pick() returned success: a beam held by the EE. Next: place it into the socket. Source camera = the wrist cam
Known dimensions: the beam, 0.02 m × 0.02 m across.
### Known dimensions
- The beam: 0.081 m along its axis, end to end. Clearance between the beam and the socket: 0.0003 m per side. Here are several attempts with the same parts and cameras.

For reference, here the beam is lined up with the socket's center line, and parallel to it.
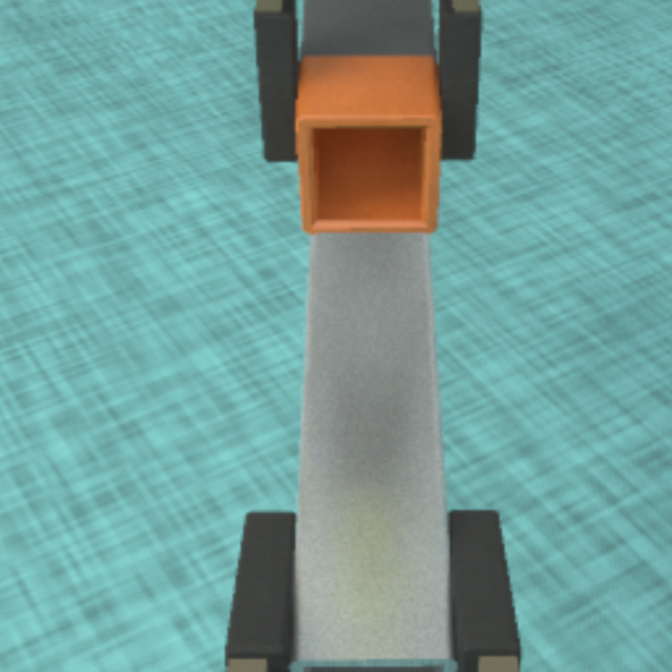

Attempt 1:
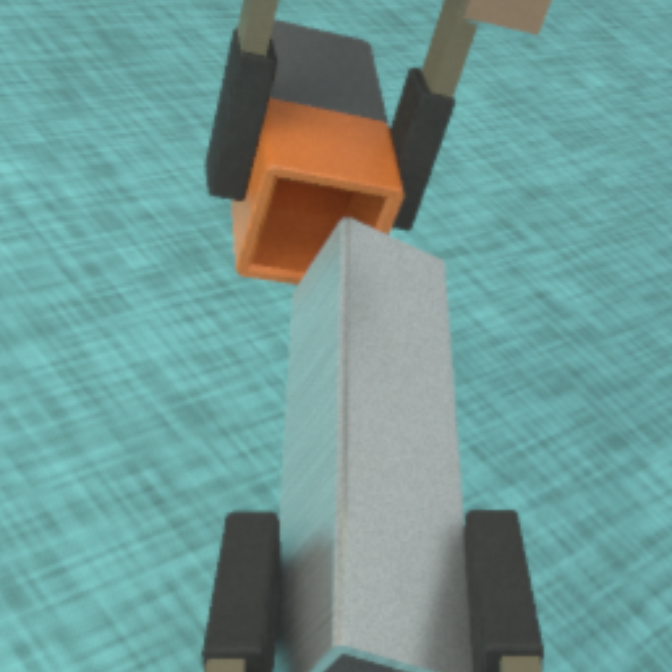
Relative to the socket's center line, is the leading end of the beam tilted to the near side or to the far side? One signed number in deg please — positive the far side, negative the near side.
3
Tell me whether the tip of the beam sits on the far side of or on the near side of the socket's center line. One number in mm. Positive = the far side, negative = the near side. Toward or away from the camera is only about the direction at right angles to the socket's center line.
-7.2
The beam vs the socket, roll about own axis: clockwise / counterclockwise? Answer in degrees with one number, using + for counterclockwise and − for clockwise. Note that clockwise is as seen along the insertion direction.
-12
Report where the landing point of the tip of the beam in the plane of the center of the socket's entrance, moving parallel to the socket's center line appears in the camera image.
[353, 198]
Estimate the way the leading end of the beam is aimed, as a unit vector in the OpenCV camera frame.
[-0.02, -0.75, 0.66]

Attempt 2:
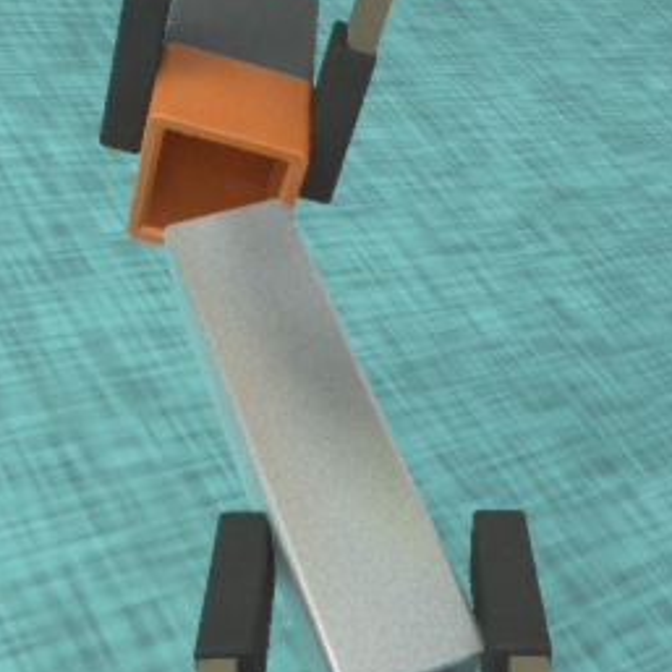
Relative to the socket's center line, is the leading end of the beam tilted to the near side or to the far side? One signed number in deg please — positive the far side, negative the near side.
-2
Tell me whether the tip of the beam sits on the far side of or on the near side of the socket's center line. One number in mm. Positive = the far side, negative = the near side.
0.7
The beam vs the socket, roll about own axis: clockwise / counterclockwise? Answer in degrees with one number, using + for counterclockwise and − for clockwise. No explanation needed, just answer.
18
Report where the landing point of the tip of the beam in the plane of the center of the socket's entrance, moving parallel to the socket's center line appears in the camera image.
[236, 205]
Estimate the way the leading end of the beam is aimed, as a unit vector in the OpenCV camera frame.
[-0.36, -0.80, 0.49]

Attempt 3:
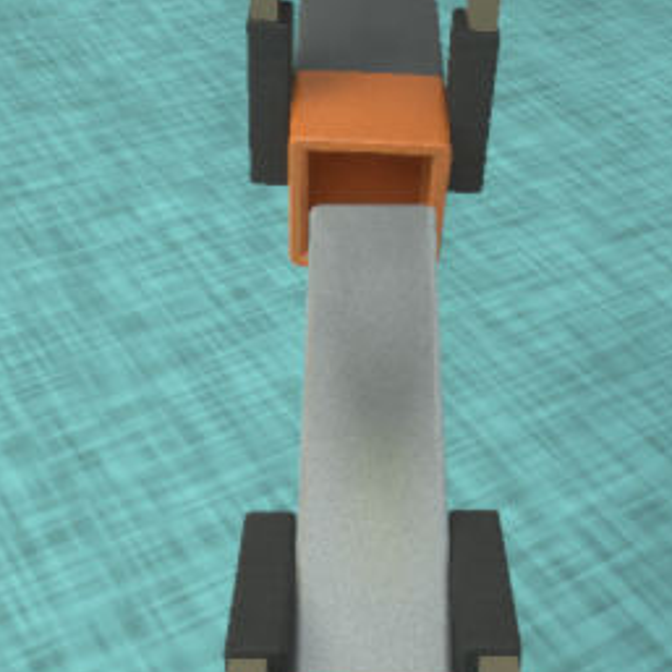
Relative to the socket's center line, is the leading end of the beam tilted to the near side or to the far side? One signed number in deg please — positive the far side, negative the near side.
-7
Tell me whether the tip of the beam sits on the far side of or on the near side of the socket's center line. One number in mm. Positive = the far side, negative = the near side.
2.1
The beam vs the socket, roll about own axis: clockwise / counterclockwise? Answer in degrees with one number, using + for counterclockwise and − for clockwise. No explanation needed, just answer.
3
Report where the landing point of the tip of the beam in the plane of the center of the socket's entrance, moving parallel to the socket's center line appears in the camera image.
[372, 219]
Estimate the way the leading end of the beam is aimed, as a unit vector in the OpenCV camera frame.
[-0.01, -0.82, 0.57]

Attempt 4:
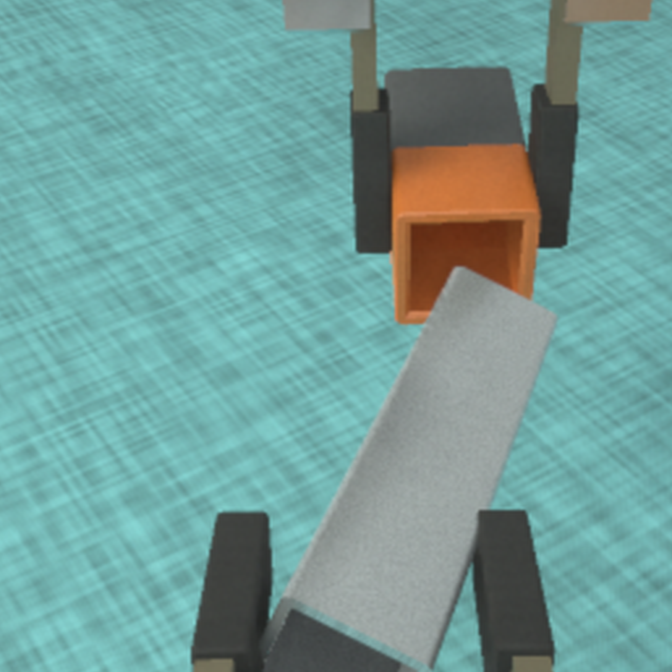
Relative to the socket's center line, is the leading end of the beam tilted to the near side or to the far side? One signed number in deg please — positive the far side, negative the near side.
12
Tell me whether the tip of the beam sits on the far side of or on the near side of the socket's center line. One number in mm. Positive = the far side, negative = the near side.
-1.3
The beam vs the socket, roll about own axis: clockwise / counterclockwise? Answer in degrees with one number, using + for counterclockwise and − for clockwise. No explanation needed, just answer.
-20
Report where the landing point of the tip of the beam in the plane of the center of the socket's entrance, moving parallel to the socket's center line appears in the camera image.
[475, 263]
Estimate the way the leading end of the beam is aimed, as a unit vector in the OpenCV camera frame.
[0.29, -0.61, 0.74]
